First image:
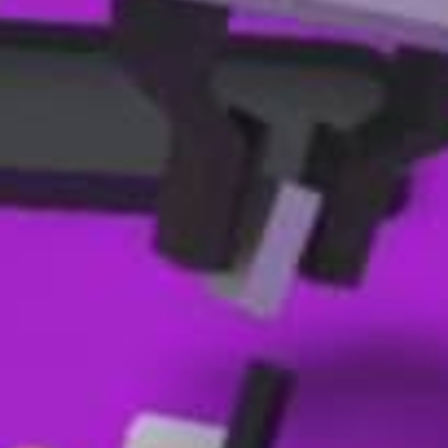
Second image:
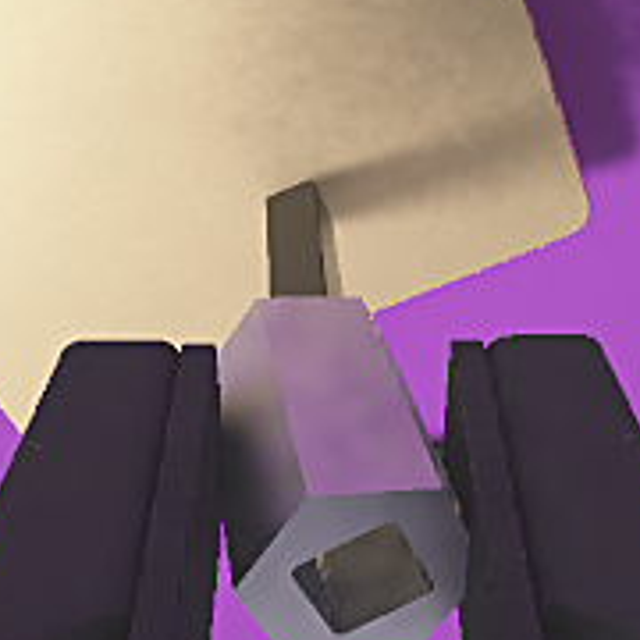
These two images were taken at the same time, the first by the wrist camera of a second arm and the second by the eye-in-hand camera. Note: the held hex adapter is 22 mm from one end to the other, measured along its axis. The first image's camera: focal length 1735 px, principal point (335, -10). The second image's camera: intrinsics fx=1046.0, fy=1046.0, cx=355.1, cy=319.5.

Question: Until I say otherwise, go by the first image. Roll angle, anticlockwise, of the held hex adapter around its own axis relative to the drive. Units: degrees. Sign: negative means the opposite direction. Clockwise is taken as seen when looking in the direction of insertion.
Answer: 1
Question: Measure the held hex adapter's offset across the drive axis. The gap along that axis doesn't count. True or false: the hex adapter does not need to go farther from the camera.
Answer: True
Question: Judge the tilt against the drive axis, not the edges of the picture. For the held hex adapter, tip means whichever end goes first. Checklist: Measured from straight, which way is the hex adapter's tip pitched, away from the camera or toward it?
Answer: The tip is pitched 6° toward the camera.
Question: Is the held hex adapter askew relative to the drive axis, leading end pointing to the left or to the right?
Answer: Left
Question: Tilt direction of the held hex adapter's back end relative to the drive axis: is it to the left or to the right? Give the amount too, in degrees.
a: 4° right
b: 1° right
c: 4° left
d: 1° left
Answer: a
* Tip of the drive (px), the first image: (273, 363)
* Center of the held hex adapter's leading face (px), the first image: (239, 304)
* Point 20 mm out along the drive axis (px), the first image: (309, 246)
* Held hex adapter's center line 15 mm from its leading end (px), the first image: (271, 220)
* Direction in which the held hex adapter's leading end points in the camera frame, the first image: [-0.36, 0.93, -0.11]
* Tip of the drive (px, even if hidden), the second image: (321, 445)
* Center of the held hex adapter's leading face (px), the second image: (302, 371)
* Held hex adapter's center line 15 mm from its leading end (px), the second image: (340, 501)
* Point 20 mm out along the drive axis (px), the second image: (338, 631)
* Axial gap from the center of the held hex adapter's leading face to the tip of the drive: 5.8 mm
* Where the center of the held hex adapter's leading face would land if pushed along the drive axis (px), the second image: (298, 327)
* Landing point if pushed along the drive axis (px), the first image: (229, 336)
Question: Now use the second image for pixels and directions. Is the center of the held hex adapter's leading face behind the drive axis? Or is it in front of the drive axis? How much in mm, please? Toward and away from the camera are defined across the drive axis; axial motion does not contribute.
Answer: 12.7 mm in front
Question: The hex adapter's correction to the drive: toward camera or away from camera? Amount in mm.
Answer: Away from camera, 12.7 mm.
